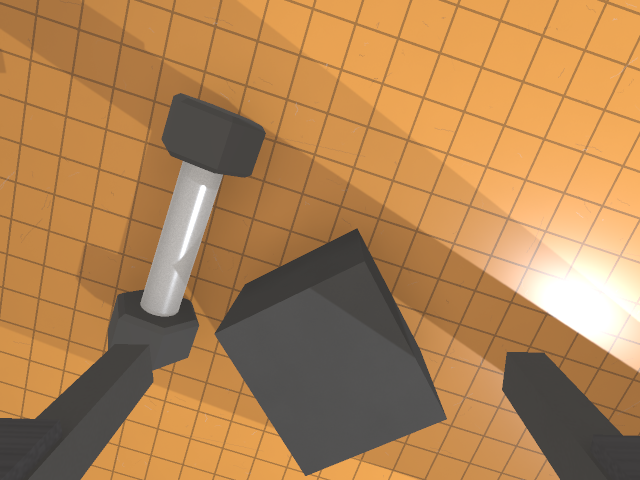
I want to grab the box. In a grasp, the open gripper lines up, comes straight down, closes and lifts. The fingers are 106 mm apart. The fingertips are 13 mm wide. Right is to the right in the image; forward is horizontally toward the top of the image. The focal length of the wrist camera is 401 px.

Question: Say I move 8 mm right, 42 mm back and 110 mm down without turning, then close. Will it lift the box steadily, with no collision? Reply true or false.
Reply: false
